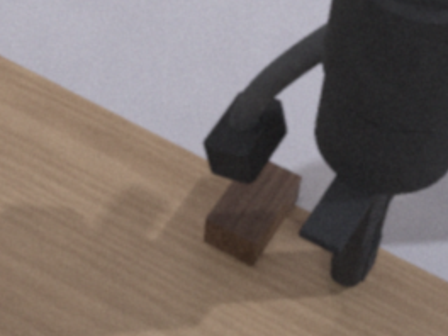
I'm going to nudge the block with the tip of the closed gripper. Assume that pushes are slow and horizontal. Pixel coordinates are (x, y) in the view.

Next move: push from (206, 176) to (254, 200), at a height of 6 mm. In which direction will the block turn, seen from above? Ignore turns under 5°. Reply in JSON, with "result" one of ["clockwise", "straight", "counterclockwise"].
{"result": "clockwise"}
